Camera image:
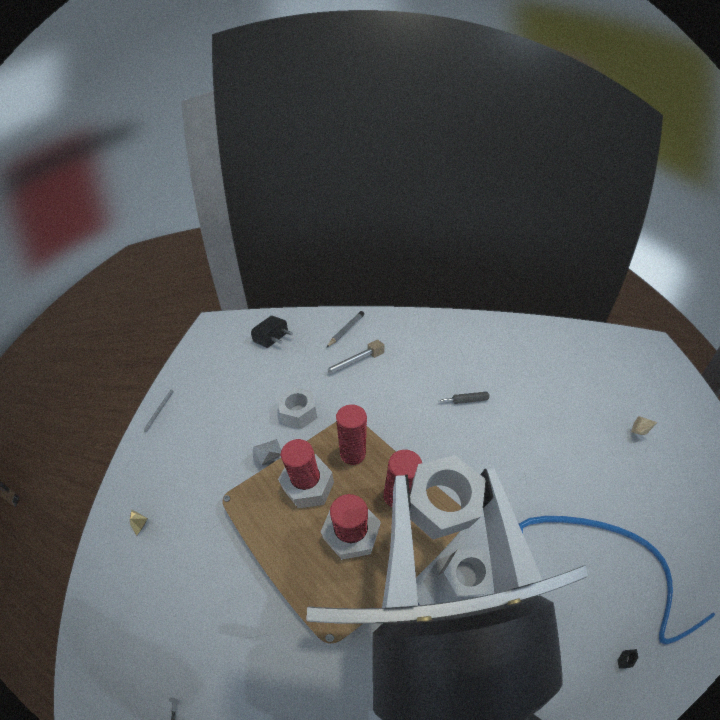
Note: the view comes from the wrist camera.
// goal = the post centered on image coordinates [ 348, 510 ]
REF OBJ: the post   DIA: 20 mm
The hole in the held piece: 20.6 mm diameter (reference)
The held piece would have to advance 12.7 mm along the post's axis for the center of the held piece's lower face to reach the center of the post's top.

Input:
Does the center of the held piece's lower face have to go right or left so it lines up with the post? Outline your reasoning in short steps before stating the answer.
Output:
Lower end at (440, 504), post at (348, 510)
Gap along the axis ≈ 12.7 mm
Pushed straight on, it lands at (434, 513)
Its miss has a component of 84.0 px right
Scale that way ≈ 1.95 px/mm
Offset = 84.0 / 1.95 = 43.1 mm
Final answer: left
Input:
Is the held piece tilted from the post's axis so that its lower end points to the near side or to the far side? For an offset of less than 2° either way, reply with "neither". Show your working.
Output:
Lower end at (440, 504)
10 mm back along its center line: (445, 496)
If it were straight, that would be at (445, 496)
The difference has a component of 0.0 px to the near side
At about 1.97 px/mm, that's 0.0 / 1.97 = 0.0 mm
Its upper end leans asin(0.0 / 10) = 0° that way
Final answer: neither
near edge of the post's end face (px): (343, 526)
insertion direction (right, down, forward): [0.01, 0.73, 0.68]
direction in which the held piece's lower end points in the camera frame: [0.01, 0.73, 0.68]
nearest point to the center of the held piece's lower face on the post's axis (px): (347, 501)
